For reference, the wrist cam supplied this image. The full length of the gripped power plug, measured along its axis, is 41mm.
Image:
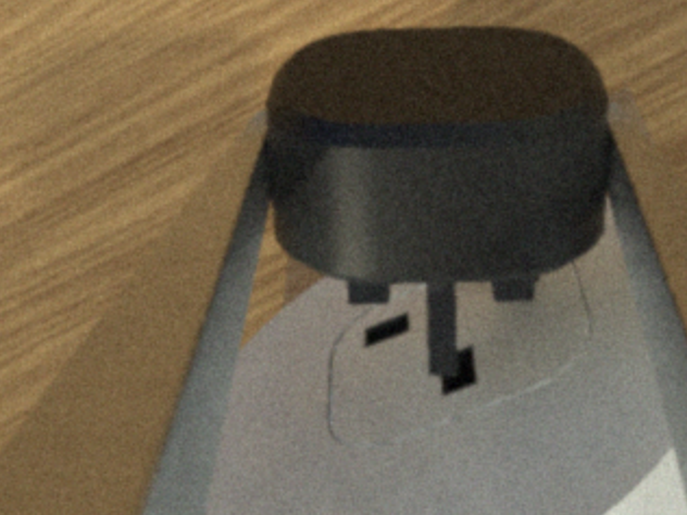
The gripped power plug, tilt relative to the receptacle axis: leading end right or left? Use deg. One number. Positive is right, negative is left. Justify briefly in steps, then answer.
Leading end at (441, 331)
30 mm back along its center line: (437, 144)
If it were straight, that would be at (359, 164)
The difference has a component of 79.2 px right
At about 7.21 px/mm, that's 79.2 / 7.21 = 11.0 mm
Its tail end leans asin(11.0 / 30) = 22° that way, so its leading end points left
Final answer: -22

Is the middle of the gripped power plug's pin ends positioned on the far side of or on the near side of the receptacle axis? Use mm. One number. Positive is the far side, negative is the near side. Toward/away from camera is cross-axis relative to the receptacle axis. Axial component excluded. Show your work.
Leading end at (441, 331), receptacle at (454, 340)
Gap along the axis ≈ 5.7 mm
Pushed straight in, it lands at (456, 361)
Its miss has a component of 20.0 px to the near side
Scale that way ≈ 3.78 px/mm
Offset = 20.0 / 3.78 = 5.3 mm
Final answer: -5.3

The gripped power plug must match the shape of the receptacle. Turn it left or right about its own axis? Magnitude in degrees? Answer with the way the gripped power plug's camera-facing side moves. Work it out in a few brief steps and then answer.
Across its leading end, its midline runs from (345, 334) to (538, 329)
Matched to the receptacle, that would run from (345, 335) to (538, 327)
So it's rolled about 2° left
Final answer: Right, 2 degrees

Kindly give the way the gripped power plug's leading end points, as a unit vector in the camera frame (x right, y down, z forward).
[0.02, 0.95, 0.31]

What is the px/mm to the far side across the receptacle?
3.7
